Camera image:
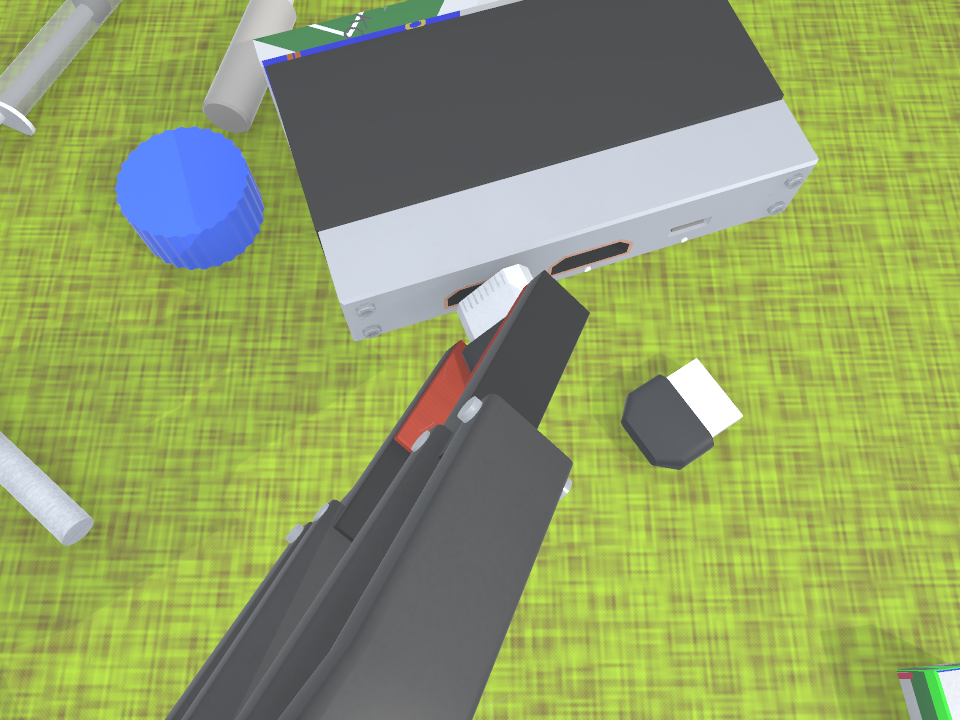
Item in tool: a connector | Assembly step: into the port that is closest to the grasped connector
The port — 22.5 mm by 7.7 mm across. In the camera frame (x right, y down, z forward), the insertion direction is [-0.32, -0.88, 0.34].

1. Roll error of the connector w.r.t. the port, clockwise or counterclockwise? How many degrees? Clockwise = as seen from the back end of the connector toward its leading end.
Counterclockwise, 38°
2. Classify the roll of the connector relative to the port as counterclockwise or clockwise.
Counterclockwise
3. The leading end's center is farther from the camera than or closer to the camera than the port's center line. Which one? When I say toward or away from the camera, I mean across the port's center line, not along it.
Closer
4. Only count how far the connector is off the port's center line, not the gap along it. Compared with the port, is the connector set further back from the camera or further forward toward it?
Further forward
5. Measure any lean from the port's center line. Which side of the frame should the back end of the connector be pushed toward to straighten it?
Left
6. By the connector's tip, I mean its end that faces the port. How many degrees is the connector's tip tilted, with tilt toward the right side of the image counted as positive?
-3°
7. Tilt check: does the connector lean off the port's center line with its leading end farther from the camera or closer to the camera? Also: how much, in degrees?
Farther, 3°
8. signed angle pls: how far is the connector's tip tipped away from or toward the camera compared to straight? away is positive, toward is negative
+3°
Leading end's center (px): (488, 288)
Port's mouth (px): (487, 288)
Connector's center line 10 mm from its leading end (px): (502, 319)
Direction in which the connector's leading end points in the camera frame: [-0.37, -0.84, 0.39]
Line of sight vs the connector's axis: 62°
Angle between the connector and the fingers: 49°
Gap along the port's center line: 2 mm
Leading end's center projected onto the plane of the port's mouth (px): (486, 283)
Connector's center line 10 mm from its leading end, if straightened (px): (500, 321)
